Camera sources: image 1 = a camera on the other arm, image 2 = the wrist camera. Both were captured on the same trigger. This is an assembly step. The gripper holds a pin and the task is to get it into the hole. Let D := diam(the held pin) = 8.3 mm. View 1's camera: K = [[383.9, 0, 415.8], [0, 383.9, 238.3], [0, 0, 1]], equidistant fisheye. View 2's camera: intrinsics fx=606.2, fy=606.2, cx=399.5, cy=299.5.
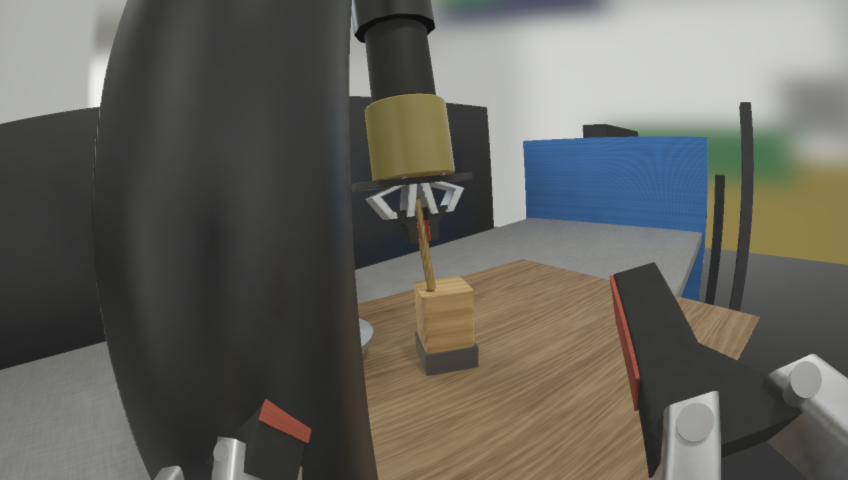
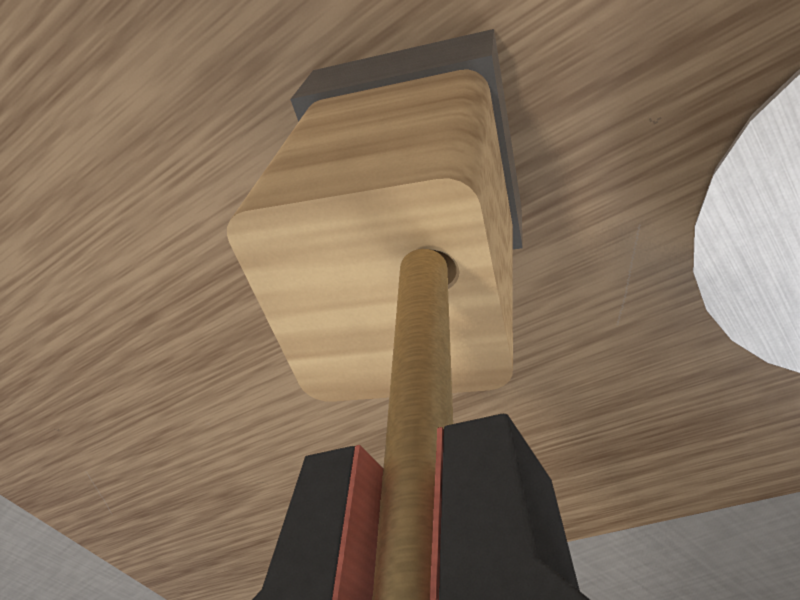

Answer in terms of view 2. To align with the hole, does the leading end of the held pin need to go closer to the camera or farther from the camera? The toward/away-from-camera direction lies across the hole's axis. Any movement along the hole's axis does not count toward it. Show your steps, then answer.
View 2: tip at (423, 269), hole at (432, 271)
View 1: tip at (431, 287), hole at (430, 290)
Let g be the gap along the axis, d the offset away from view 2's camera, and s the offset to the right in view 2
s ≈ -1.7 mm
In view 2 it looks -0.1 mm out along the axis: 0.59 g + 0.81 d + 0.01 s = -0.1
In view 1 it looks 2.2 mm out along the axis: 0.94 g + 0.33 d + 0.06 s = 2.2
Solving: g = 3.3 mm, d = -2.5 mm
=> farther
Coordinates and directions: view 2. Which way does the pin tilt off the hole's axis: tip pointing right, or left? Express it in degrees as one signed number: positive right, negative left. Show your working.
Tip at (423, 269)
50 mm back along its center line: (418, 517)
If it were straight, that would be at (372, 530)
The difference has a component of 42.0 px right
At about 9.23 px/mm, that's 42.0 / 9.23 = 4.6 mm
Its back end leans asin(4.6 / 50) = 5° that way, so its tip points left
=> -5
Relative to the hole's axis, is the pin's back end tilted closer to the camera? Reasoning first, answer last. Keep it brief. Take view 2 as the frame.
If it were straight, the pin would be seen about 36° from end-on
It's seen about 32° from end-on
Its back end leans 36 - 32 = 4° closer to the camera, so its tip points farther from the camera
=> yes
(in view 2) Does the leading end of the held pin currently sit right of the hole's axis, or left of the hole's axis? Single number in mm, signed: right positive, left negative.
-1.7
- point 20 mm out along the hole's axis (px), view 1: (428, 268)
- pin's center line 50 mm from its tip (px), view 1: (421, 234)
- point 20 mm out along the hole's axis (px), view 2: (419, 346)
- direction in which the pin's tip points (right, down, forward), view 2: [0.04, -0.57, 0.82]
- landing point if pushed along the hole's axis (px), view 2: (425, 258)
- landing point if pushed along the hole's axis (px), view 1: (431, 291)
